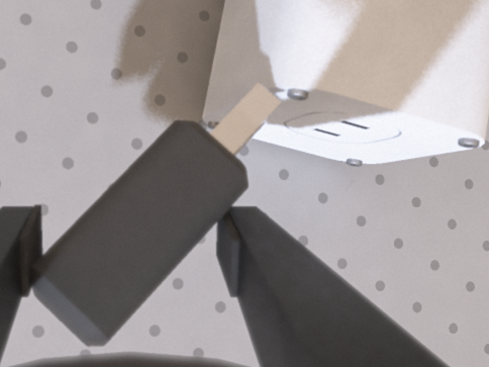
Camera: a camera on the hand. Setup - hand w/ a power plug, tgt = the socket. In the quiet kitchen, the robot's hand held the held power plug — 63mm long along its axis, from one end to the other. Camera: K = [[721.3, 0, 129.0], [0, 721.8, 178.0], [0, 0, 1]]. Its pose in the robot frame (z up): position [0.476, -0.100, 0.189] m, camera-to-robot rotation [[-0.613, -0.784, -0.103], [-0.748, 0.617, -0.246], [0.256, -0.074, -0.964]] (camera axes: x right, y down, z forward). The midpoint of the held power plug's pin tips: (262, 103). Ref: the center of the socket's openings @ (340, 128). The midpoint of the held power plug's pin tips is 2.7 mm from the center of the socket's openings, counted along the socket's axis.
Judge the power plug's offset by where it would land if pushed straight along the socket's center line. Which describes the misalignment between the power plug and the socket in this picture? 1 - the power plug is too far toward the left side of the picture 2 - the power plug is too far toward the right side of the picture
1
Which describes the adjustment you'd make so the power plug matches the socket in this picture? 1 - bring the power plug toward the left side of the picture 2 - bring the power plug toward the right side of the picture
2
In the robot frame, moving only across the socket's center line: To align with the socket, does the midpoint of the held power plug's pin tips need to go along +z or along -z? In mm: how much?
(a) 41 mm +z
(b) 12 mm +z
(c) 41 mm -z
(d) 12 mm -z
d
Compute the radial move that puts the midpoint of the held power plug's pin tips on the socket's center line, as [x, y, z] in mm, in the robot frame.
[-20.6, -16.5, -12.1]
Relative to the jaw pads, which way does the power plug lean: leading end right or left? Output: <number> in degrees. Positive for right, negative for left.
42
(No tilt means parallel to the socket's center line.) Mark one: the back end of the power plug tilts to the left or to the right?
left
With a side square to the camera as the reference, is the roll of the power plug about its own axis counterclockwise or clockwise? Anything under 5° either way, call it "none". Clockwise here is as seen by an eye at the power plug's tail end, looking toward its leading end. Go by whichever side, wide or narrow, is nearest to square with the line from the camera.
none
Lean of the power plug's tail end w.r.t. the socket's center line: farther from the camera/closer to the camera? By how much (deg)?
closer, 17°
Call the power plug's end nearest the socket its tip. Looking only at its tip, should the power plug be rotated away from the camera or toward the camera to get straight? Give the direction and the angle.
Toward the camera, 17°
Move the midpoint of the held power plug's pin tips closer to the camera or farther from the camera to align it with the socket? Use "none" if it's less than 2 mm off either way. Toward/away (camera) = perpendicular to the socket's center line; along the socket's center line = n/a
farther
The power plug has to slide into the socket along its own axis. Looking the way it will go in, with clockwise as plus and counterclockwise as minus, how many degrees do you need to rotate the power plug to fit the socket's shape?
+15°
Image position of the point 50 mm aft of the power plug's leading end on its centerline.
(105, 270)
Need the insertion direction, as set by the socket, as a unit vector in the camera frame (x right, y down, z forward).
[0.20, -0.97, 0.13]
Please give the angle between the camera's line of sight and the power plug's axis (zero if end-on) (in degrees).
64°
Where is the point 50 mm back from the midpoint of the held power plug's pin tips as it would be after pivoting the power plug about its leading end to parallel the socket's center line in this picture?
(219, 333)
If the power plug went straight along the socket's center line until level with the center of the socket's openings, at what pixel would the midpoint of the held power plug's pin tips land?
(264, 91)
